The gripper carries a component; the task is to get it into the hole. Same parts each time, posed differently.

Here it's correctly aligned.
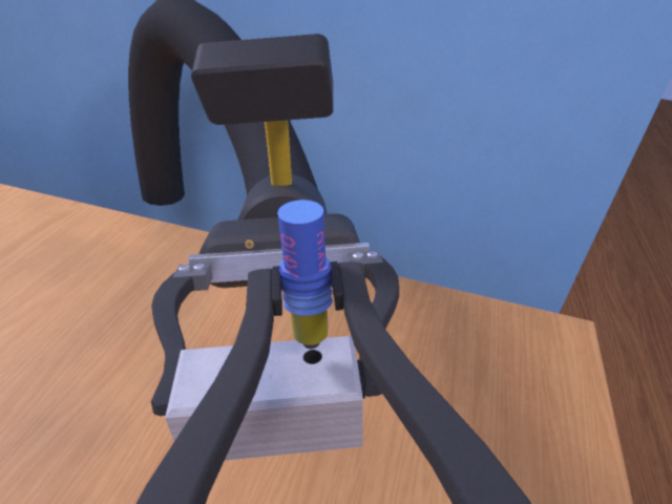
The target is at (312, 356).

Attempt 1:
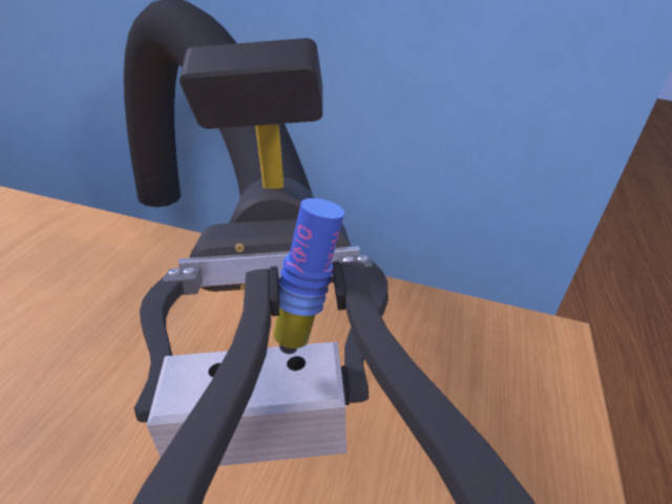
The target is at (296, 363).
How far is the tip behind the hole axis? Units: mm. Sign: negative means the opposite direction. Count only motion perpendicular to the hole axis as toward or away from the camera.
-1.9
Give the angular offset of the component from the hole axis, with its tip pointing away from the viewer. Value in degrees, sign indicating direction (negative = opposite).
-5.1
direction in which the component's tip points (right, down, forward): [-0.25, 0.85, 0.46]

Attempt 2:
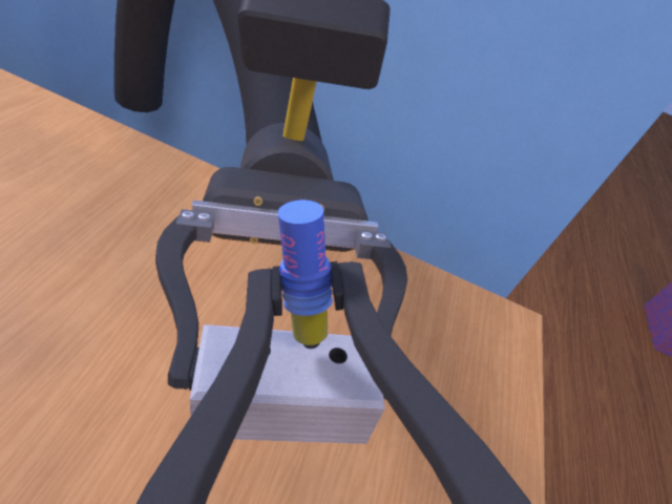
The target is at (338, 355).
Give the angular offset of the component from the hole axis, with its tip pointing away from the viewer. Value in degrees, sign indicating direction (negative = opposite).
-5.2
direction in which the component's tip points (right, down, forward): [0.02, 0.81, 0.59]

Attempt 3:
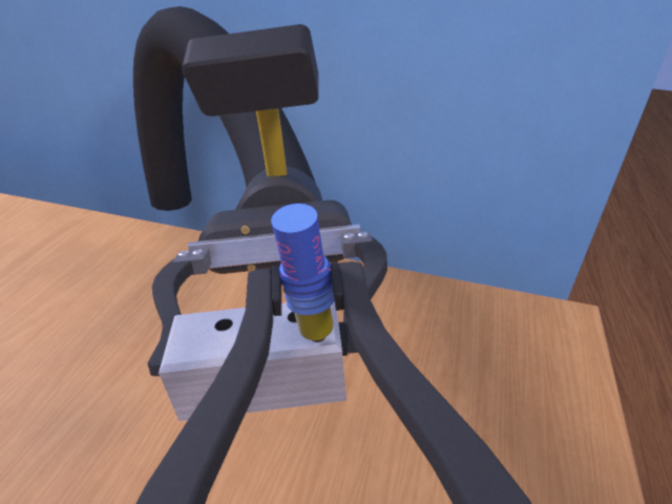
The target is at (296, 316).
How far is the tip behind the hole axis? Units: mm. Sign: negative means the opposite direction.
-14.3
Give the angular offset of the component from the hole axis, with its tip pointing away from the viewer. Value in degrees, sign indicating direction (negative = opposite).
6.9
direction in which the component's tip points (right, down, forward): [0.09, 0.73, 0.68]

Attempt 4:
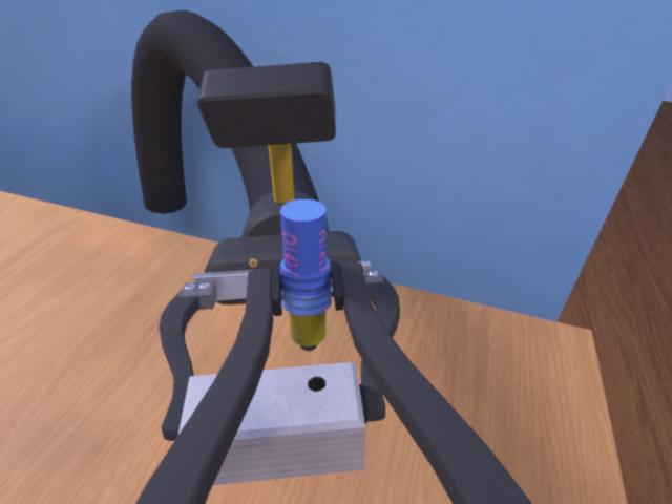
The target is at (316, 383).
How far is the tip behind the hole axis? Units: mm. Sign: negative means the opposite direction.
0.3
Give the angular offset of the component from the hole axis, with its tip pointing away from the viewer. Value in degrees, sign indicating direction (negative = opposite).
-1.8
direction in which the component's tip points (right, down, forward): [-0.01, 0.83, 0.56]

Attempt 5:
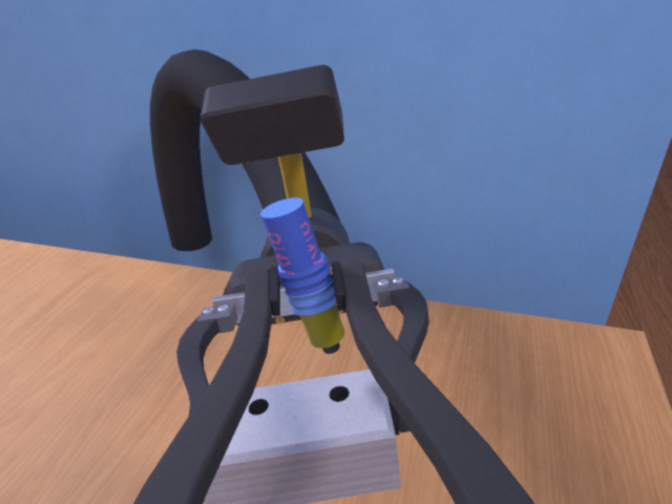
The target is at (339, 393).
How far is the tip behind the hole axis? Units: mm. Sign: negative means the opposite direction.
8.8
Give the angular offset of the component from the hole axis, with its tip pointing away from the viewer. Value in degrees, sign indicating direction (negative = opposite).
-5.7
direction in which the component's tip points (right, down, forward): [0.26, 0.85, 0.46]

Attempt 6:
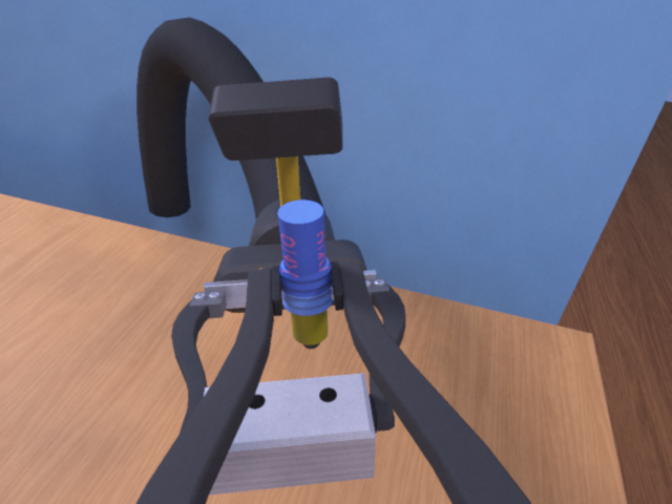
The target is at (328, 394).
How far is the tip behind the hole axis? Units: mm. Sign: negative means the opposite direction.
-0.1
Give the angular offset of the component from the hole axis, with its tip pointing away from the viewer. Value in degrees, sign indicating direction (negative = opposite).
-0.1
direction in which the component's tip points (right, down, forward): [0.02, 0.81, 0.59]

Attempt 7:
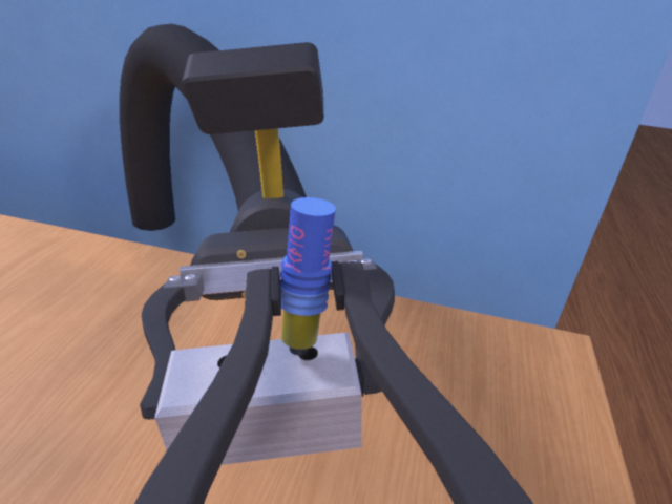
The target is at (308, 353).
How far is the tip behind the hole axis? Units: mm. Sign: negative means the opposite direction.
-0.6
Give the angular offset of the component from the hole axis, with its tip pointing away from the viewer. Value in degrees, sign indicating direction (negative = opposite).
-2.9
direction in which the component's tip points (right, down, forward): [-0.13, 0.87, 0.48]
